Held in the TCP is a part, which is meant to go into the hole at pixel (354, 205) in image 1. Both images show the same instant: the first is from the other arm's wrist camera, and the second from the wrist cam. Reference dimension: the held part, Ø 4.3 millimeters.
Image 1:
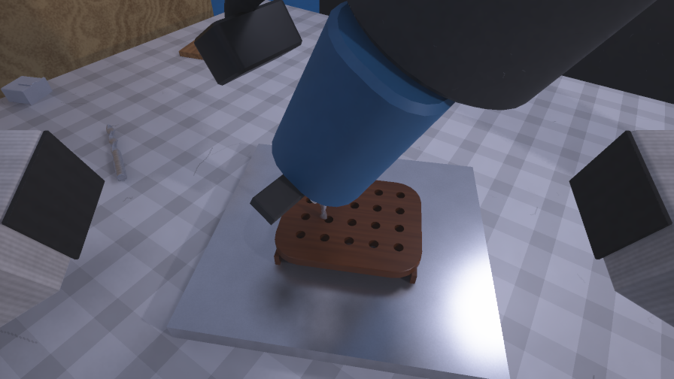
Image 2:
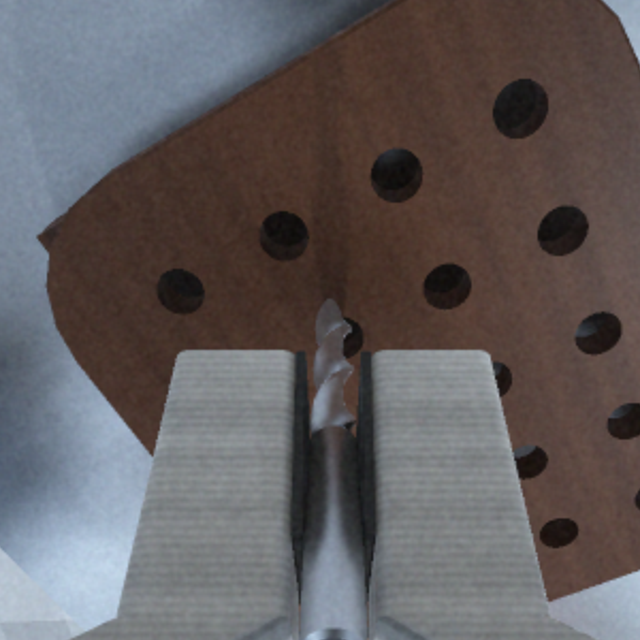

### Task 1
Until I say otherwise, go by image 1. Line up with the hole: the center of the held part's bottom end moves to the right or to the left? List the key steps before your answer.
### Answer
Leading end at (323, 217), hole at (354, 205)
Gap along the axis ≈ 0.2 mm
Pushed straight in, it lands at (323, 217)
Its miss has a component of 30.7 px to the left
Scale that way ≈ 1.61 px/mm
Offset = 30.7 / 1.61 = 19.1 mm
Answer: Right
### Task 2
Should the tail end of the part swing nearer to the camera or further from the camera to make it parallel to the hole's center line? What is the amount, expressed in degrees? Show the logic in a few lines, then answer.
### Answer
Leading end at (323, 217)
10 mm back along its center line: (323, 206)
If it were straight, that would be at (323, 206)
The difference has a component of 0.1 px further from the camera
At about 1.23 px/mm, that's 0.1 / 1.23 = 0.1 mm
Its tail end leans asin(0.1 / 10) = 1° that way, so its leading end points nearer to the camera
Answer: 1° nearer
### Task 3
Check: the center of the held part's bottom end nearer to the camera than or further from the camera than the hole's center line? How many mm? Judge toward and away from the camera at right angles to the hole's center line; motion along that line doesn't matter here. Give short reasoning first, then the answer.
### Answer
Image 1: leading end at (323, 217), hole at (354, 205)
Image 2: leading end at (333, 314), hole at (490, 381)
Let g be the gap along the axis, d the offset away from image 1's camera, and s the offset to the right in image 1
s ≈ -19.1 mm
In image 1 it looks -9.0 mm out along the axis: 0.69 g + 0.72 d + 0.04 s = -9.0
In image 2 it looks -14.7 mm across the axis (right is positive): 0.98 d + 0.18 s = -14.7
Solving: g = 0.1 mm, d = -11.5 mm
Answer: 11.5 mm nearer
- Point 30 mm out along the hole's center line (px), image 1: (357, 169)
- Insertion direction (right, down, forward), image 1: [-0.02, 0.72, 0.69]
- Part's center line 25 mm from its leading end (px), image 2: (333, 416)
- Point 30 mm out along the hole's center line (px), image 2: (544, 528)
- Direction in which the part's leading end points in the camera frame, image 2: [0.00, -0.56, 0.83]
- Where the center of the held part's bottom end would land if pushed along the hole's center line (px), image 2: (333, 313)
